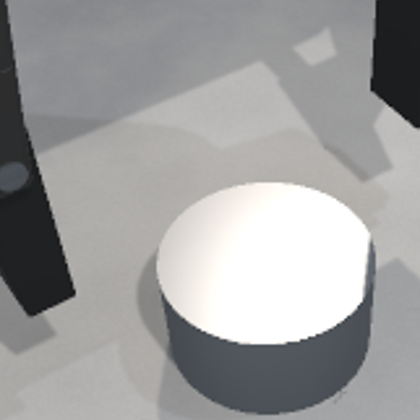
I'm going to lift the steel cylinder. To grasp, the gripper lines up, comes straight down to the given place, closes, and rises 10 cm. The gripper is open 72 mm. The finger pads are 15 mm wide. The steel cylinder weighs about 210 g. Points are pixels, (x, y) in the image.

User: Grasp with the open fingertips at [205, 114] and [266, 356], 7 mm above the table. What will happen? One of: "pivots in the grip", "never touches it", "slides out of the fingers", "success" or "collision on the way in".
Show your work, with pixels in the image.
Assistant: Way in: a finger hits the steel cylinder at [239, 344].
Answer: collision on the way in
